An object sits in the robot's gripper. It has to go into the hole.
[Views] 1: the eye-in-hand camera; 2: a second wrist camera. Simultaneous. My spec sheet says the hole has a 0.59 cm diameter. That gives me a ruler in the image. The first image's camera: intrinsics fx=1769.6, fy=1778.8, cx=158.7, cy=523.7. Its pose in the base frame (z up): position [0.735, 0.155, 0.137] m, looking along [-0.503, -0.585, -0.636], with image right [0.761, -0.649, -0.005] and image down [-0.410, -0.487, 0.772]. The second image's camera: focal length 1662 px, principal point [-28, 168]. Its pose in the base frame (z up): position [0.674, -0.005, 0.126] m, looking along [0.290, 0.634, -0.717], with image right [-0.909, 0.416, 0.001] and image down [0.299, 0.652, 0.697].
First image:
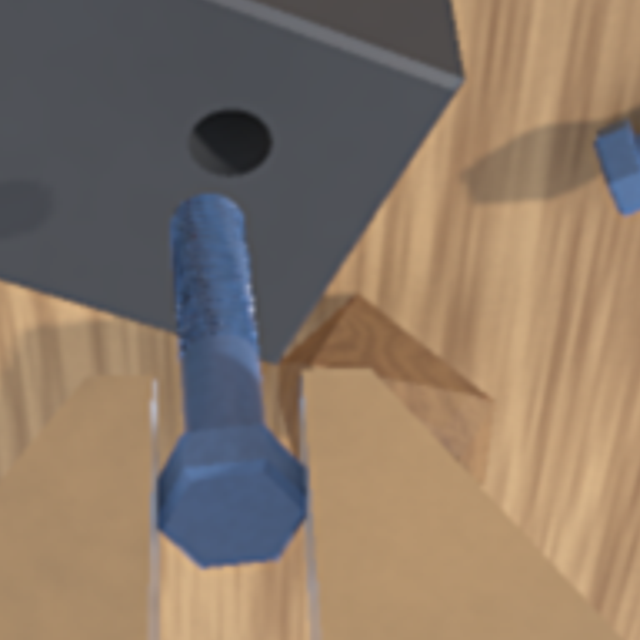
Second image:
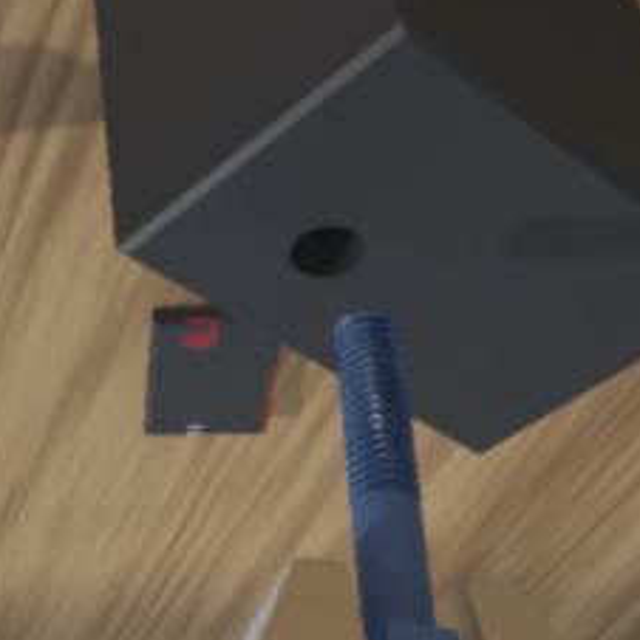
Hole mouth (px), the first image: [230, 143]
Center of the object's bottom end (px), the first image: [206, 223]
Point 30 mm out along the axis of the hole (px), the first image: [240, 470]
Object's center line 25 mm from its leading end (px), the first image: [229, 476]
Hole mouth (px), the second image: [327, 252]
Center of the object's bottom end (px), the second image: [367, 328]
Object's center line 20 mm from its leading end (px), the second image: [392, 574]
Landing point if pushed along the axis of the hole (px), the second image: [350, 252]
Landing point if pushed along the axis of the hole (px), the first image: [205, 149]

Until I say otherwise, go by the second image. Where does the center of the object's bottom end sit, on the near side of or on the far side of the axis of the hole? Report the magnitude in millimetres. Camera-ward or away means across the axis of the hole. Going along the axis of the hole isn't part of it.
Far side, 1 mm

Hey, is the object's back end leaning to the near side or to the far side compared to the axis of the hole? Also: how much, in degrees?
Far side, 5 degrees

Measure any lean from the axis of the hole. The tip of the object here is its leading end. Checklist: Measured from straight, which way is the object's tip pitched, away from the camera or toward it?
The tip is pitched 5° toward the camera.
